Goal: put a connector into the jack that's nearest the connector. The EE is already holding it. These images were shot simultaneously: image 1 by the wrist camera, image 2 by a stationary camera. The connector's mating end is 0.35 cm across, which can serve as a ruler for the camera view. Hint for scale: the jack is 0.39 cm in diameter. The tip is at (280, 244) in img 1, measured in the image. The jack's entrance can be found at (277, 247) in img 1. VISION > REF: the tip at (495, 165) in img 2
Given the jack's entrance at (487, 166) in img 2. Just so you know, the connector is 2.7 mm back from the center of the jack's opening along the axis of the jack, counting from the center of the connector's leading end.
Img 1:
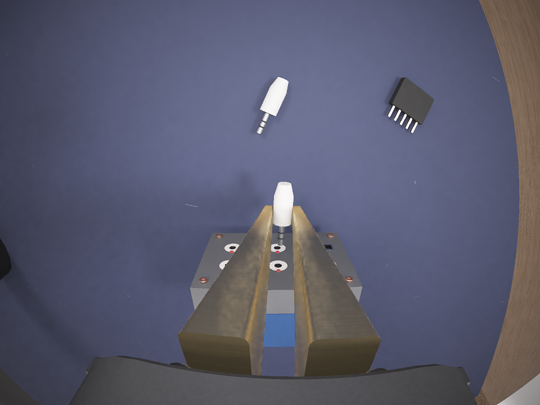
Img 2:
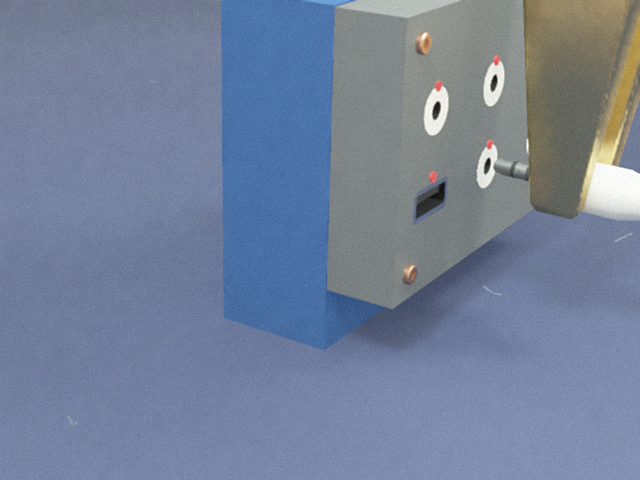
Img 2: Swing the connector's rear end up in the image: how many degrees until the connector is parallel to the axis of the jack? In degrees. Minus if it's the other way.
1.2
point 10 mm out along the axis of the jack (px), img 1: (277, 232)
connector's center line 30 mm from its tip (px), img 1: (283, 194)
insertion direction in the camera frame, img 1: [0.01, 0.94, 0.35]
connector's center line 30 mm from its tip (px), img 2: (629, 196)
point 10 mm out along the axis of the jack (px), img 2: (530, 175)
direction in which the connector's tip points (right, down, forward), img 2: [-0.81, -0.24, 0.53]
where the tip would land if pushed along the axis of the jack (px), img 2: (484, 162)
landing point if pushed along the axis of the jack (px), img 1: (280, 248)
